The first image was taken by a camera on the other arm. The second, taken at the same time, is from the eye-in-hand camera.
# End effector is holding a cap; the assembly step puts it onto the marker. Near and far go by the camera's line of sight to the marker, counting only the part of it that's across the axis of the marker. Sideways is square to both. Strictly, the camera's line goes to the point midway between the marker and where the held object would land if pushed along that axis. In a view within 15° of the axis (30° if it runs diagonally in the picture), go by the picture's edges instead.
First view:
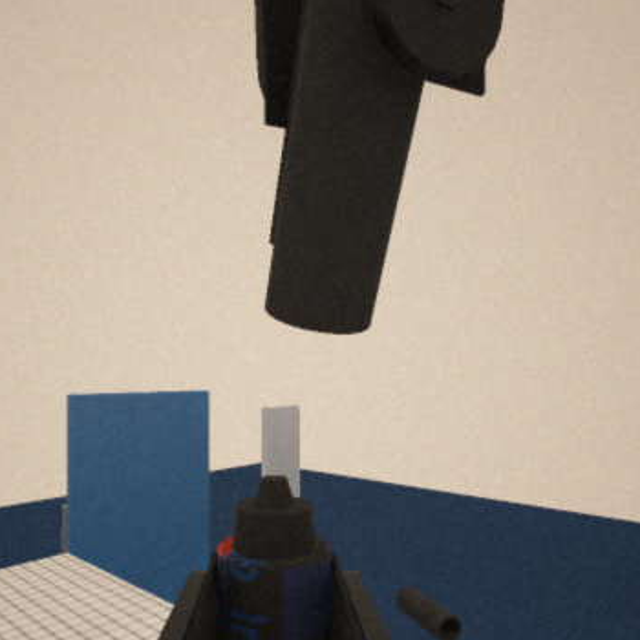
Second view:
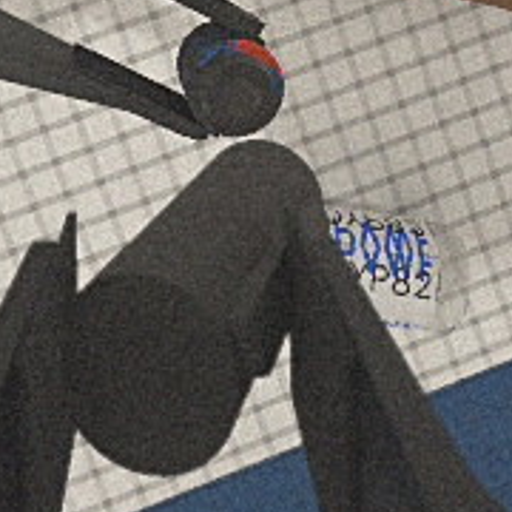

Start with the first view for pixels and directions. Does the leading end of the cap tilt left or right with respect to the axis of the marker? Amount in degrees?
9° left

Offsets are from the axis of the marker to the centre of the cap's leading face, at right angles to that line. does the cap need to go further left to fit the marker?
yes

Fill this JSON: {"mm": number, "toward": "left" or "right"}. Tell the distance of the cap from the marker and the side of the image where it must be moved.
{"mm": 8, "toward": "left"}

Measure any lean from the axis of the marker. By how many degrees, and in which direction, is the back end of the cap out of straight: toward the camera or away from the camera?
21°, toward the camera

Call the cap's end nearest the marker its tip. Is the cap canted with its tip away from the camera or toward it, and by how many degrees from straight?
Tip away from the camera, 21°

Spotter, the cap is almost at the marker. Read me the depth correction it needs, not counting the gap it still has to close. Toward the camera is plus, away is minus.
+2 mm

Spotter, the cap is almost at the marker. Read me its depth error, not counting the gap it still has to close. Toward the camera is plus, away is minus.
-2 mm
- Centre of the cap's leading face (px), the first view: (317,316)
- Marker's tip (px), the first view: (274,477)
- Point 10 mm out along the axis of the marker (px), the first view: (274,423)
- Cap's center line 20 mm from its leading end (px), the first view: (337,206)
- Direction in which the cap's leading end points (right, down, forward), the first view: [-0.15, 0.92, 0.36]
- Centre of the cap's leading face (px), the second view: (261,201)
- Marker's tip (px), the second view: (245,104)
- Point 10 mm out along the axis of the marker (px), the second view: (253,118)
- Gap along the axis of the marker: 30 mm
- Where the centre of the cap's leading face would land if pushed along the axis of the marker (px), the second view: (235,145)
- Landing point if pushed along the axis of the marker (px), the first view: (316,475)

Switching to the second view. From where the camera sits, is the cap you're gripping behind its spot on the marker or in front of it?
Behind

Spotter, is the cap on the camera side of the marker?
No

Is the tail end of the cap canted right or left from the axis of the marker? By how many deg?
19° left
